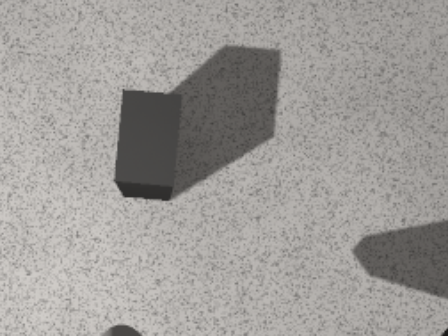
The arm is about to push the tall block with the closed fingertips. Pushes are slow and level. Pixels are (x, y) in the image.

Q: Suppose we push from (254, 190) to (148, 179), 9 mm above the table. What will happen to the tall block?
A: It slides, and turns clockwise by about 35° (seen from above).
